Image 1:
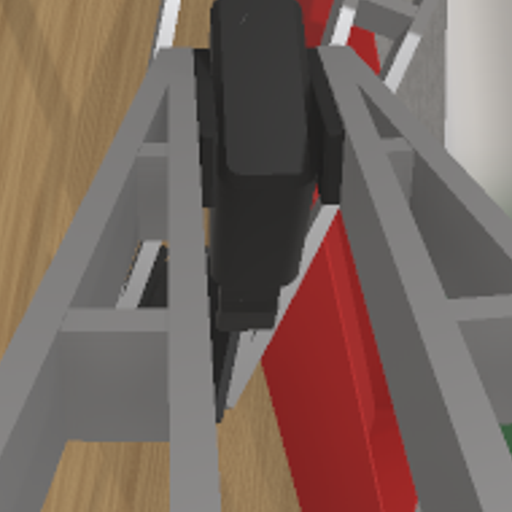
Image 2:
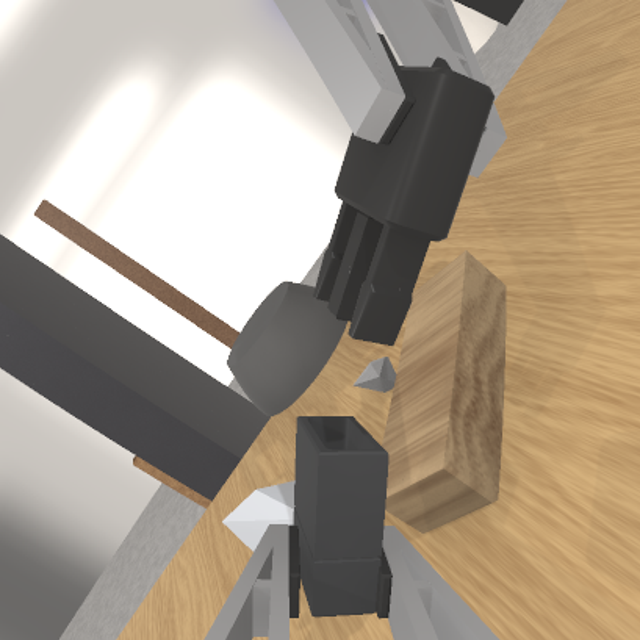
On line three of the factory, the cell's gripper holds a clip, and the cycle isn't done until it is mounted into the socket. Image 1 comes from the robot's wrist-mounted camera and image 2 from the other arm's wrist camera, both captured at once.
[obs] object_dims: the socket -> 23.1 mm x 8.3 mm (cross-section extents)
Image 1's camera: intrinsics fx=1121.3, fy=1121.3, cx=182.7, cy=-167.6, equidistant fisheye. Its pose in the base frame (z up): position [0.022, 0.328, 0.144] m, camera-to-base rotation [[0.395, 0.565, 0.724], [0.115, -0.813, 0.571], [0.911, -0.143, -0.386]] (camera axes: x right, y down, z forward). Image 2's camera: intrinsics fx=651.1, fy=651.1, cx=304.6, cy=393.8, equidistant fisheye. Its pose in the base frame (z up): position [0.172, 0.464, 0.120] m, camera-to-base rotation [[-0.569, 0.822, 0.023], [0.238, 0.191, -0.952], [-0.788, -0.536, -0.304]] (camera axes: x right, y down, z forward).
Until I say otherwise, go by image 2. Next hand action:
Swing the clip's back end 15° left and 11° to the far side, pivoting on its tip. Turn it 11° clockwise, as seen from its back end. Move the clip 1.2 mm left and 6.0 mm to the far side. Then slide it straight in.
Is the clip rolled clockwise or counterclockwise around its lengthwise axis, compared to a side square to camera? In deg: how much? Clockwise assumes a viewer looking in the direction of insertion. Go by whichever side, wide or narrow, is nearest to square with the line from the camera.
26° counterclockwise
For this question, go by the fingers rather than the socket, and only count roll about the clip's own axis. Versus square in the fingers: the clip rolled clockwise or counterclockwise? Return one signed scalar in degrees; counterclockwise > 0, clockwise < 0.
0
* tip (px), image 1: (242, 264)
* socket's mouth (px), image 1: (203, 330)
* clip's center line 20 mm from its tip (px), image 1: (251, 186)
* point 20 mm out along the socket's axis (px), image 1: (232, 308)
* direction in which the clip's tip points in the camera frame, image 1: [-0.01, 0.77, 0.64]
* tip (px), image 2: (350, 318)
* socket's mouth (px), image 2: (338, 431)
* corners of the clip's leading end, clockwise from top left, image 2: (312, 294), (349, 302), (394, 346), (352, 338)
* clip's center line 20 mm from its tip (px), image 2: (389, 202)
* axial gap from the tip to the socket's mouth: 20.5 mm
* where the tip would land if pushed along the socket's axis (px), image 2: (345, 440)
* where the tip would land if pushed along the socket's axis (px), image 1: (211, 291)
